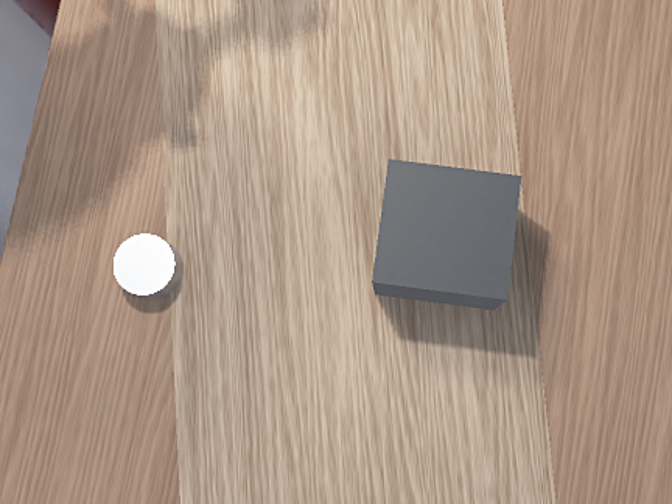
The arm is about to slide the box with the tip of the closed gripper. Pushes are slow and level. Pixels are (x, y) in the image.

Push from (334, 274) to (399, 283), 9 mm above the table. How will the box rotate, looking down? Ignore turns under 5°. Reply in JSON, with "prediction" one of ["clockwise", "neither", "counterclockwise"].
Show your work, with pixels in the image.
In the image, it goes mostly right.
The center of mass is at (444, 238). Projected to the push's height, it's at (441, 245).
The push's line passes below the center of mass.
Pushing right, below the center of mass, turns it counterclockwise.
Answer: {"prediction": "counterclockwise"}
